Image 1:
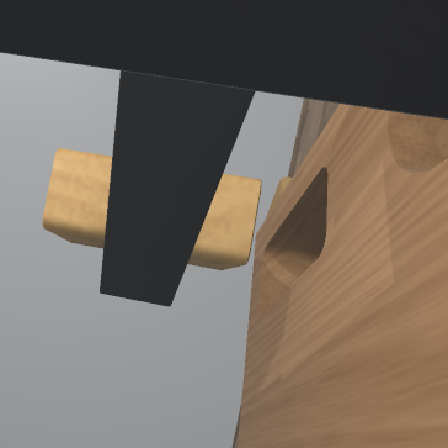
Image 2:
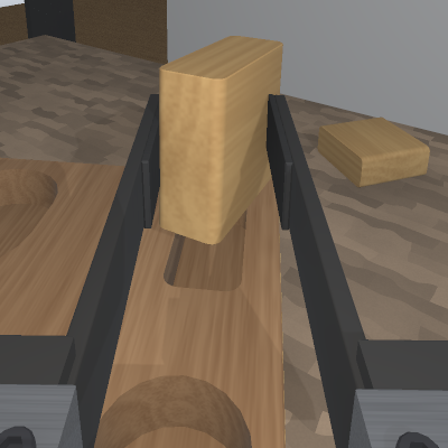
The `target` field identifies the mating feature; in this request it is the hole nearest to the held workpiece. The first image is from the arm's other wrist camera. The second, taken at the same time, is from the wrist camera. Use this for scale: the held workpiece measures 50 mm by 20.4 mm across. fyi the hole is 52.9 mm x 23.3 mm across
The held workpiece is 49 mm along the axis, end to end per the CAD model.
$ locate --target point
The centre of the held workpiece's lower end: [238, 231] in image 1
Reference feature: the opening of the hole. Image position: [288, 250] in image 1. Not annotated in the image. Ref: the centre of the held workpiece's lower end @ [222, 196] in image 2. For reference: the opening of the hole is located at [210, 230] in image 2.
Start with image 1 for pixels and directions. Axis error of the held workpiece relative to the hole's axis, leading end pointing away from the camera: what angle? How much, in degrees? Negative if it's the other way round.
-2.3

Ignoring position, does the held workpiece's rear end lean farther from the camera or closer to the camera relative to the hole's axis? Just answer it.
farther

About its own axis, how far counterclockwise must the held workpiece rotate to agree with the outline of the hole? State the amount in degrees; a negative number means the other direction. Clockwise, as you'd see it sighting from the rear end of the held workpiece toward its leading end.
20.4

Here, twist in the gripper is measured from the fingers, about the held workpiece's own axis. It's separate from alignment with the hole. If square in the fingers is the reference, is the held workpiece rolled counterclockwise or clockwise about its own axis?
clockwise

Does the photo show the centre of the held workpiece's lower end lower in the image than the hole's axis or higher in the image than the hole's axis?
higher

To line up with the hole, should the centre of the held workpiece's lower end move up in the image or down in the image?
down

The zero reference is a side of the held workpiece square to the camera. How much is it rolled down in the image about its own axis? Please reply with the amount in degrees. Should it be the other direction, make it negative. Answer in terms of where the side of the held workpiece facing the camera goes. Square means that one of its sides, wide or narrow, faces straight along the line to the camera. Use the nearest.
-7.2

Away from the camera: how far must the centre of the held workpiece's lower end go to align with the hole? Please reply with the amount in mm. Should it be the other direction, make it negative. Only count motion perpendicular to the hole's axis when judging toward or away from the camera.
-3

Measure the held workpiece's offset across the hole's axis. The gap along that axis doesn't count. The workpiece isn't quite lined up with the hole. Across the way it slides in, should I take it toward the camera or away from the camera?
toward
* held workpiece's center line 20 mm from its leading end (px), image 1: [166, 219]
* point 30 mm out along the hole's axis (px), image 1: [175, 230]
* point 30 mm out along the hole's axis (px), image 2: [211, 151]
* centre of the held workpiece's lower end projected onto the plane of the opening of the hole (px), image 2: [221, 229]
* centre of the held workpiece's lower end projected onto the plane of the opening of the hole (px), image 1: [287, 240]

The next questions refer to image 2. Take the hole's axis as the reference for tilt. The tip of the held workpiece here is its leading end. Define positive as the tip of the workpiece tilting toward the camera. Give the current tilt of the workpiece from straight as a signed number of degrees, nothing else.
2.1

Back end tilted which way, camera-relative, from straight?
Away from the camera.

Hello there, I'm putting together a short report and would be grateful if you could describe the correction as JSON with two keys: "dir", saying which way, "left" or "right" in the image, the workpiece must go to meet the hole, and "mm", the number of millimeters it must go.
{"dir": "left", "mm": 4}
